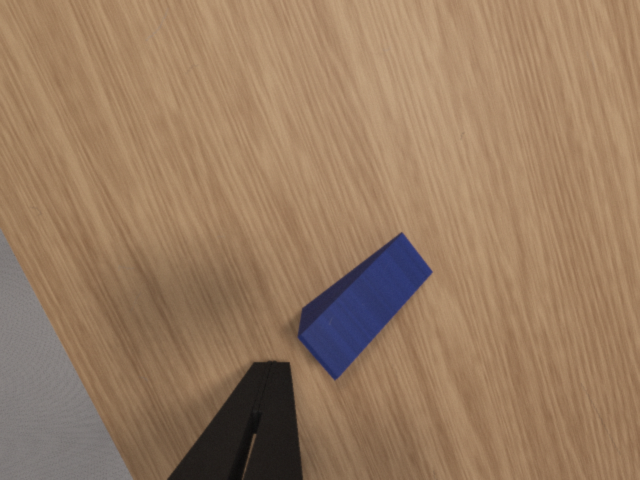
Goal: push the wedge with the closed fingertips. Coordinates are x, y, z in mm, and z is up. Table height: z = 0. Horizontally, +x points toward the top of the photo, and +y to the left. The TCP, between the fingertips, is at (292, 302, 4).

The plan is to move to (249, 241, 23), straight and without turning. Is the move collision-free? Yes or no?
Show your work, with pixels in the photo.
Path of the gripper's tip: (272, 369) to (397, 475)
Height above the table: 4 mm to 23 mm
Nothing is in the way.
Answer: Yes
